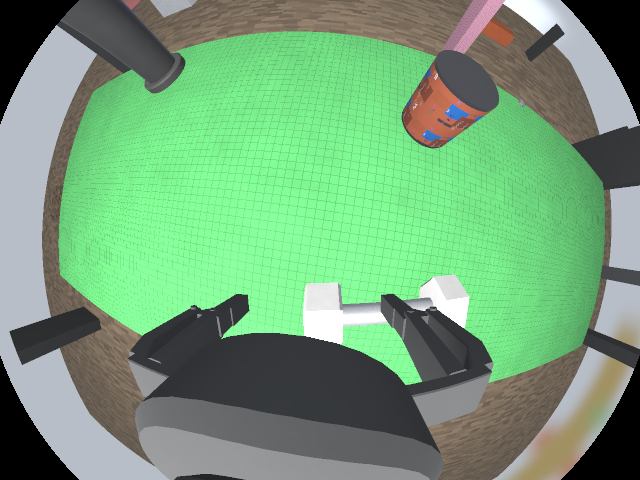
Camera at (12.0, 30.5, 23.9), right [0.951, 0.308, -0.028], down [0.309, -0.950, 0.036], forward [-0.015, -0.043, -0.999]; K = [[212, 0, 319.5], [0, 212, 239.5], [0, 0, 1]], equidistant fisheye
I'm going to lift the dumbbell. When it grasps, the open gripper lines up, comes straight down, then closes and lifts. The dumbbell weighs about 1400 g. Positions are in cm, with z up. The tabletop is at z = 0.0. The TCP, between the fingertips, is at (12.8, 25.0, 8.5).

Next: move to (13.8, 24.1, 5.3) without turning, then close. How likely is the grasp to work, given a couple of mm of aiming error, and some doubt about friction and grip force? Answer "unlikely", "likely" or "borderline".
unlikely

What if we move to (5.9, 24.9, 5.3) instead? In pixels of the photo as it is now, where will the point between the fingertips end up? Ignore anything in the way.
(244, 269)

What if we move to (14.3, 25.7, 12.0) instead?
(337, 321)

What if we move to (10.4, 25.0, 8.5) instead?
(283, 294)

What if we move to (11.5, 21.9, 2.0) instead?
(297, 306)

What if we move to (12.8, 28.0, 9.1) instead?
(325, 270)

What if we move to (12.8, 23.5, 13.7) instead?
(300, 357)

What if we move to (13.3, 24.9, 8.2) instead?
(319, 307)

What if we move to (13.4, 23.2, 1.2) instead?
(317, 299)
